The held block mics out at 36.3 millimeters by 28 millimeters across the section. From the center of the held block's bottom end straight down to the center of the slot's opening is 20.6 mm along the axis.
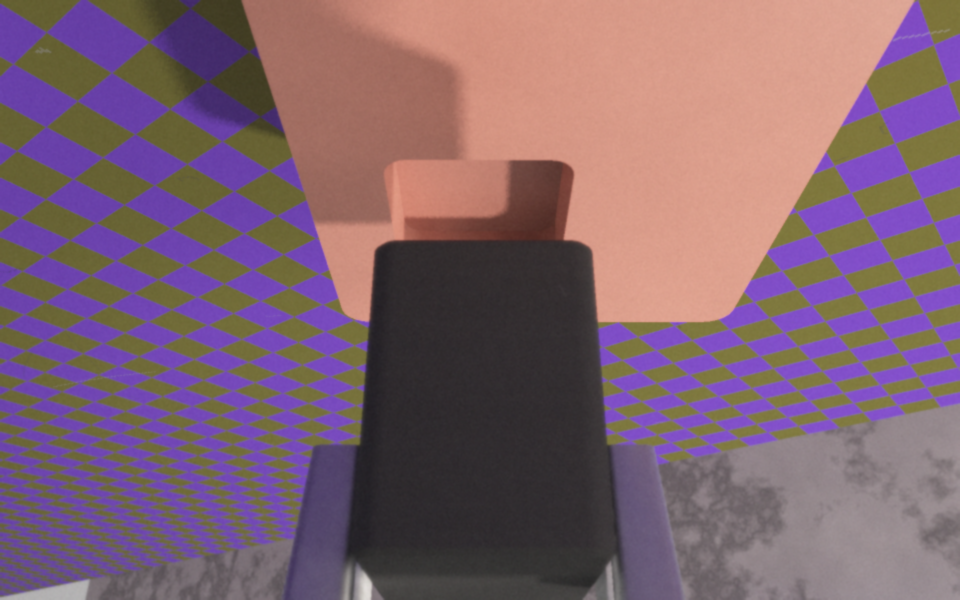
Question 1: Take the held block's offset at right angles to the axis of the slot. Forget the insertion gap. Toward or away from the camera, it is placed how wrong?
Too much toward the camera
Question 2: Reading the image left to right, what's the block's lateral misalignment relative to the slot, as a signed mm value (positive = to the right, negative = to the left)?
+1 mm
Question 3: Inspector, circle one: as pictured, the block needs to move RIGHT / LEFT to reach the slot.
Left
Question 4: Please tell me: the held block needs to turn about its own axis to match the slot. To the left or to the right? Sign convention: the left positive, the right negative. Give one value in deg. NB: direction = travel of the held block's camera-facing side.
0
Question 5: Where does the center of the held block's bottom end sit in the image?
(483, 305)
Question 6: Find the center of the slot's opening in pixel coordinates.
(479, 230)
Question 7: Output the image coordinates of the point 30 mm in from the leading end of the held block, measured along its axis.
(483, 513)
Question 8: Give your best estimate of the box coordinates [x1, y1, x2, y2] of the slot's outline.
[381, 159, 576, 285]
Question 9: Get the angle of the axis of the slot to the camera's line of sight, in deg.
56°
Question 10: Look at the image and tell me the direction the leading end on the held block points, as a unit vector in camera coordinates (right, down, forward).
[0.00, -0.88, 0.48]
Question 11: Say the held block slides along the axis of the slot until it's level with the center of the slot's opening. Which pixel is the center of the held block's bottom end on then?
(483, 190)
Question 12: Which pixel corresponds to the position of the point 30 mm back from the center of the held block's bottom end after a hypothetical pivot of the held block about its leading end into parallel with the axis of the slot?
(483, 513)
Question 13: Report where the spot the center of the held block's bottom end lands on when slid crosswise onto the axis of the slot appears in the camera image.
(479, 339)
